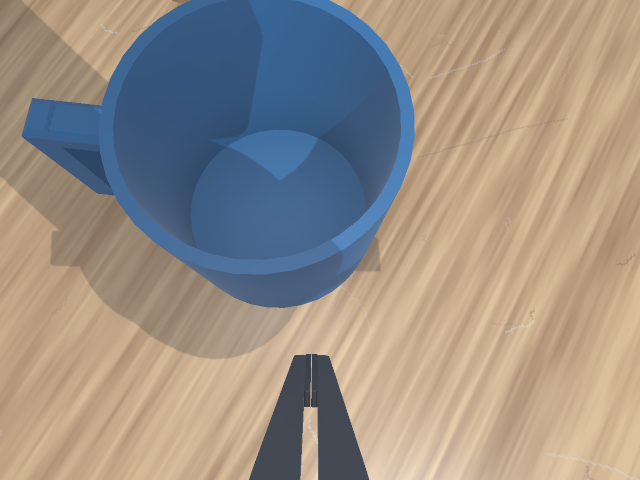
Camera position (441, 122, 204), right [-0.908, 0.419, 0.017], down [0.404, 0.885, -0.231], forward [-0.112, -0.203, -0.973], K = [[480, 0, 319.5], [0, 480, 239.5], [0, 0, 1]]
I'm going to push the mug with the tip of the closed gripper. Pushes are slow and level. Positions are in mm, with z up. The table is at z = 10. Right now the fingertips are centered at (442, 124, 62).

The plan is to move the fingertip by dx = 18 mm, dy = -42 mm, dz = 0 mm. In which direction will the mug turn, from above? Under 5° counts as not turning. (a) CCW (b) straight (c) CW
c

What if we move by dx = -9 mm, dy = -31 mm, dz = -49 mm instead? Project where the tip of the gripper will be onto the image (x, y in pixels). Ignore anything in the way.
(299, 278)

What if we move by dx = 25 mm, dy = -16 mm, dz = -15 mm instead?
(219, 347)

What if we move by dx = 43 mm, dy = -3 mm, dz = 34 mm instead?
(116, 440)

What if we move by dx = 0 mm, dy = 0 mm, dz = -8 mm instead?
(311, 360)

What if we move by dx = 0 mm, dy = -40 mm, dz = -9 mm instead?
(260, 245)

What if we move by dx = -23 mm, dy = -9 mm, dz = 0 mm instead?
(368, 300)

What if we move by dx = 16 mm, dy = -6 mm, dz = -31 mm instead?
(262, 363)
